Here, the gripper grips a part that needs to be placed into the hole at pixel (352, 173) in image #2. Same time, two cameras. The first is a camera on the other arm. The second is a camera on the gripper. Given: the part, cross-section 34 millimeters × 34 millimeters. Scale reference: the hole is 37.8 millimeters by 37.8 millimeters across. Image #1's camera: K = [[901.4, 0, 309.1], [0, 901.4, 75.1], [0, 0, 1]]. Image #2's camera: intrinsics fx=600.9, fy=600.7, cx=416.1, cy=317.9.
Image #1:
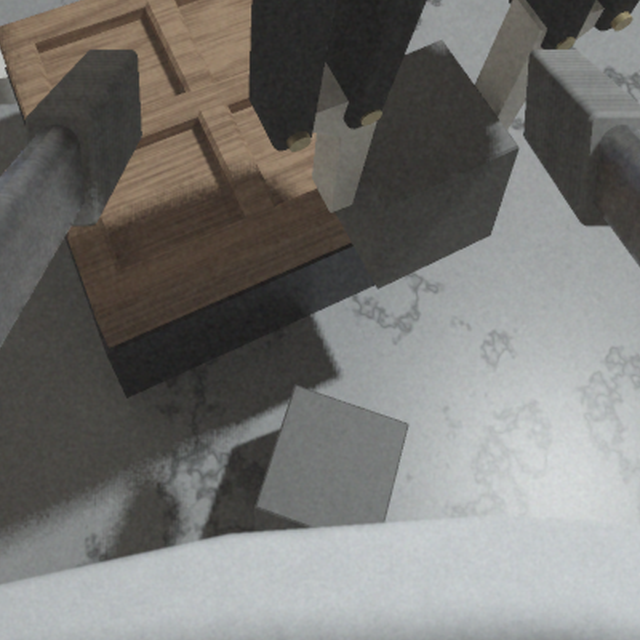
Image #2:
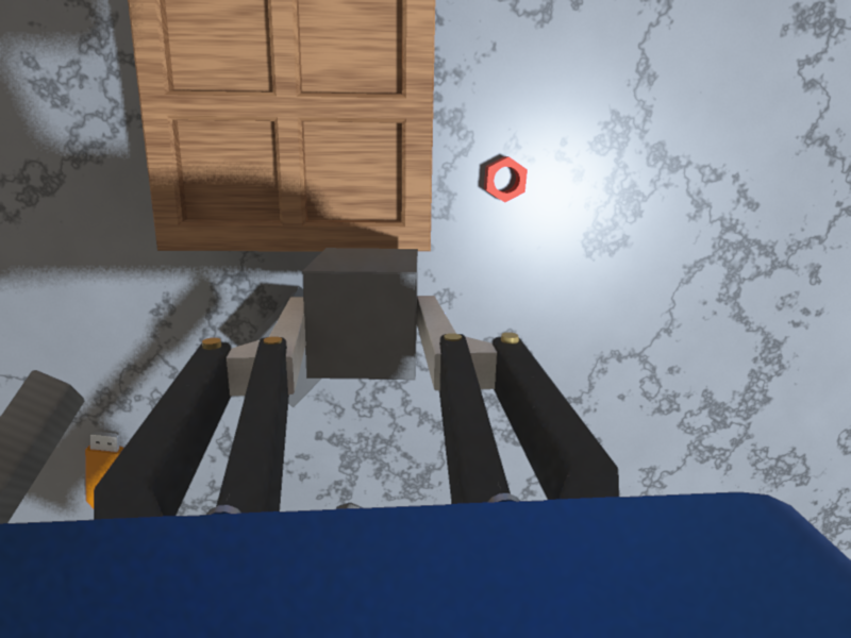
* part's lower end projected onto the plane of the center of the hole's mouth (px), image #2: [373, 282]
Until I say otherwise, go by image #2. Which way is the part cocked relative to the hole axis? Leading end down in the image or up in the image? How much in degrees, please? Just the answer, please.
2.2 deg down
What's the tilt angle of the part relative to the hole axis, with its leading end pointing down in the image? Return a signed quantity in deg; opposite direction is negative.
2.2
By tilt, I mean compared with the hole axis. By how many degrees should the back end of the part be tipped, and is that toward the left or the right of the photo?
3.1°, toward the right.
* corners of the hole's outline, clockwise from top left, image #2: [301, 121], [402, 122], [401, 223], [305, 222]
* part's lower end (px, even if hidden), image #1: [403, 210]
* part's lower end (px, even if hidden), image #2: [372, 292]
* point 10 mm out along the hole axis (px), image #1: [309, 112]
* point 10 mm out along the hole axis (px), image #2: [351, 175]
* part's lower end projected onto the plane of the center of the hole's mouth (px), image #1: [395, 236]
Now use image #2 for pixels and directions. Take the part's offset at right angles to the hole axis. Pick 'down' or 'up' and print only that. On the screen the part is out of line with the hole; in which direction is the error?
down
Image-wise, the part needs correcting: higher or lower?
Higher
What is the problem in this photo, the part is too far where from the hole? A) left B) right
B
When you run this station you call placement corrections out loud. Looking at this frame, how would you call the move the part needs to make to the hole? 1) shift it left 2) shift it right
1
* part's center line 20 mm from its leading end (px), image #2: [367, 305]
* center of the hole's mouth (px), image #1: [307, 129]
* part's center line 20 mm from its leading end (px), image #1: [408, 174]
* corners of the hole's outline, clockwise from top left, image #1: [227, 103], [335, 63], [390, 155], [277, 202]
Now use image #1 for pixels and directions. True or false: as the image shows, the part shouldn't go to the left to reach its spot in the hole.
False
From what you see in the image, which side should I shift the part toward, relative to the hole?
The left
